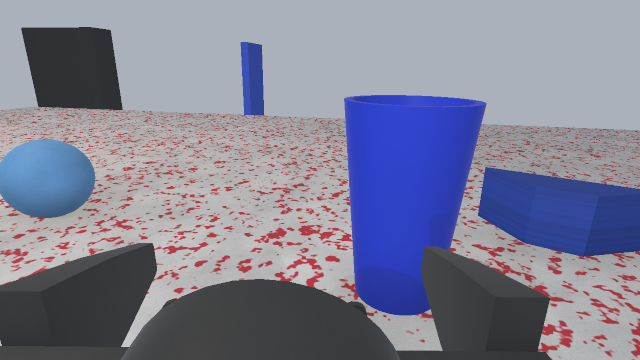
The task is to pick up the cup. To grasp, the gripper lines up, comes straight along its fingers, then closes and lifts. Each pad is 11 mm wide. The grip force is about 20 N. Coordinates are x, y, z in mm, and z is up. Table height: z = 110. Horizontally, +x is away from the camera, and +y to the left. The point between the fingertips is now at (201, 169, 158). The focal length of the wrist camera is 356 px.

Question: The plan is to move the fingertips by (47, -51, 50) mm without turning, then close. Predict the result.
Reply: It's held firmly, and lifts cleanly.

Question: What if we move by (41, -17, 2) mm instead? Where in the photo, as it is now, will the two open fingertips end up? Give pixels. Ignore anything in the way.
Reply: (232, 208) and (435, 211)

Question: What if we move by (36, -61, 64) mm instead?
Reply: (332, 67) and (569, 70)

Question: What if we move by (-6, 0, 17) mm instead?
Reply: (140, 218) and (432, 222)

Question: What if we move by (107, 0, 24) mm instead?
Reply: (227, 134) and (378, 136)
